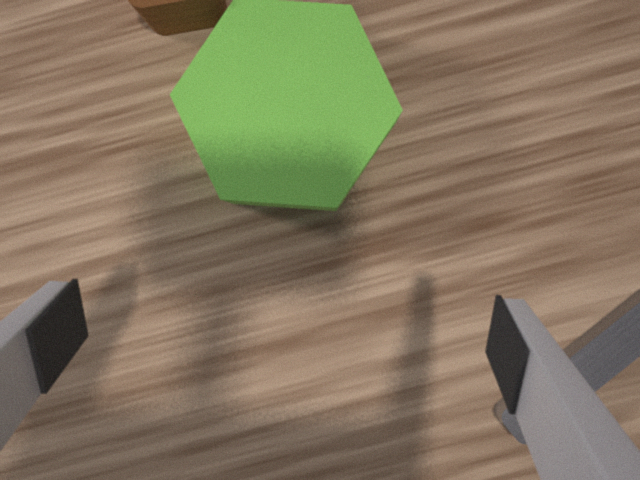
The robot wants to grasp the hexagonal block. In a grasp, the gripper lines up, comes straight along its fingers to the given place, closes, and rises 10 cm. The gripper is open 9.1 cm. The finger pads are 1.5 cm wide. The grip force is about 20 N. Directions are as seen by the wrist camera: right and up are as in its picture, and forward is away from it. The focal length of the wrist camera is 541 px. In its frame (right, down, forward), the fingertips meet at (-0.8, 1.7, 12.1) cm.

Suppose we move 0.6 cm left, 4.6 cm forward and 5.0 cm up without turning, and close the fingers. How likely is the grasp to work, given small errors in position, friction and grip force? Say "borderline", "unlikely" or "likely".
borderline

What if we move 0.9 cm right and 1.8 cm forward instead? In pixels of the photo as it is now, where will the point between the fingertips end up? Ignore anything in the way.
(326, 305)

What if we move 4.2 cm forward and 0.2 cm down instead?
(294, 303)

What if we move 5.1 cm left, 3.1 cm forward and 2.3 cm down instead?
(110, 380)

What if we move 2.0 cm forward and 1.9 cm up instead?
(290, 233)

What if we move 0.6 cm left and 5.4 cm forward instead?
(278, 292)

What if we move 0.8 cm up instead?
(285, 277)

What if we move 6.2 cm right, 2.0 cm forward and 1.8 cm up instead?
(527, 234)

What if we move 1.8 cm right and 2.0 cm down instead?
(367, 404)
